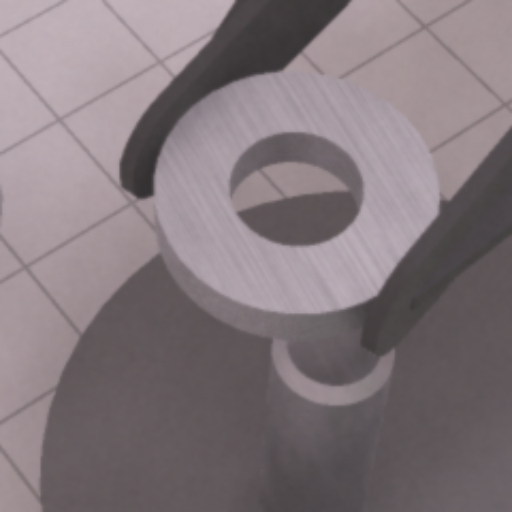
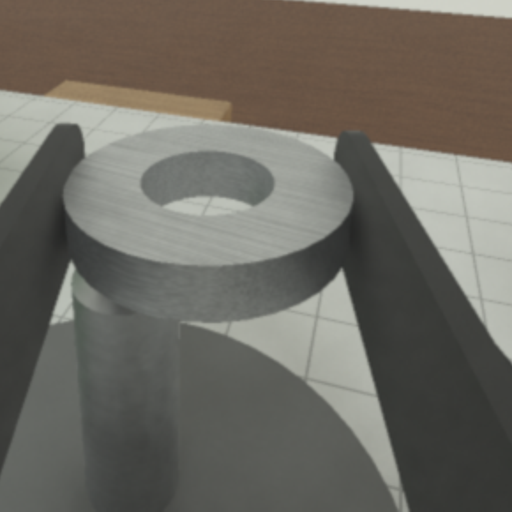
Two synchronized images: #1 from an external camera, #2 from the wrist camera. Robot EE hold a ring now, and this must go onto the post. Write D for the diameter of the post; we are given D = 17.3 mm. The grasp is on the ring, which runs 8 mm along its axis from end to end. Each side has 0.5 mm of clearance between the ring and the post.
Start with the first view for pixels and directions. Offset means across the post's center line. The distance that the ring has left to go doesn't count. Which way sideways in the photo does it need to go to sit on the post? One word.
right
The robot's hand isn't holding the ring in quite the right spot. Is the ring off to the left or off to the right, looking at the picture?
It's off to the left.
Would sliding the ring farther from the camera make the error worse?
Yes
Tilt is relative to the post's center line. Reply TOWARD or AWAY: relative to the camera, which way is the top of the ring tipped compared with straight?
TOWARD
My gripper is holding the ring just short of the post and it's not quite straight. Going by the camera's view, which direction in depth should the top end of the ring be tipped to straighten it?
Away from the camera
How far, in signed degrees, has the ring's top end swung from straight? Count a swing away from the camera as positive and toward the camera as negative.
-3°
